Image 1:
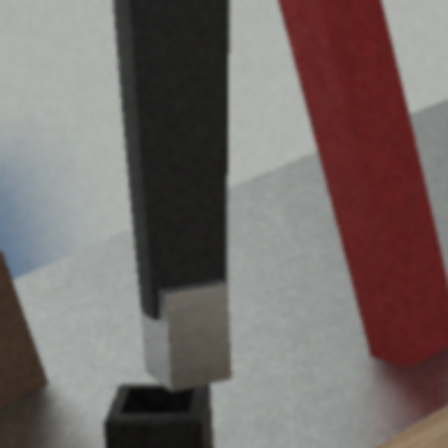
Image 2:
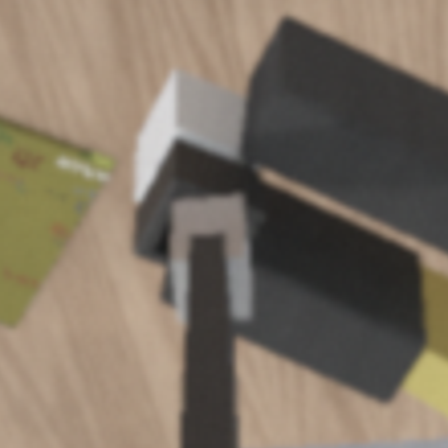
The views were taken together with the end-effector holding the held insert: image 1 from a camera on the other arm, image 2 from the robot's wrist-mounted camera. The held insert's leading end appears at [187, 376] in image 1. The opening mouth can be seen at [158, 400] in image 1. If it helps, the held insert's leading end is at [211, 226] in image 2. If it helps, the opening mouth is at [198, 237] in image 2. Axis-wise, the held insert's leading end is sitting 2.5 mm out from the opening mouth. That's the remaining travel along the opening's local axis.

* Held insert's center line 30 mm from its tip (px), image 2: [212, 440]
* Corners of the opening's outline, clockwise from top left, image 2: [181, 196], [246, 222], [215, 276], [151, 251]
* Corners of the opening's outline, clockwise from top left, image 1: [129, 387], [195, 386], [188, 413], [119, 414]
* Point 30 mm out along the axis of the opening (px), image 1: [138, 111]

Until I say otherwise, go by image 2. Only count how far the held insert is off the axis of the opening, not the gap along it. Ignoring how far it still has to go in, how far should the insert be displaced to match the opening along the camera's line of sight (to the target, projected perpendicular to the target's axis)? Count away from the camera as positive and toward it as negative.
+3 mm
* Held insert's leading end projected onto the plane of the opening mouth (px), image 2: [210, 211]
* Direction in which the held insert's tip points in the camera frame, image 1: [0.02, 0.94, 0.34]
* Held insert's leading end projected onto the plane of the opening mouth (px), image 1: [189, 398]

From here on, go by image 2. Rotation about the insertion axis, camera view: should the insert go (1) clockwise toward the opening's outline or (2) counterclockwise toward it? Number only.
1

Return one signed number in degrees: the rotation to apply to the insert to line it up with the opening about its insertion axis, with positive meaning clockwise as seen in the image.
31

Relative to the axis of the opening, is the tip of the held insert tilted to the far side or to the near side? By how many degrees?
Far side, 1°
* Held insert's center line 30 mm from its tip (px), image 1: [174, 83]
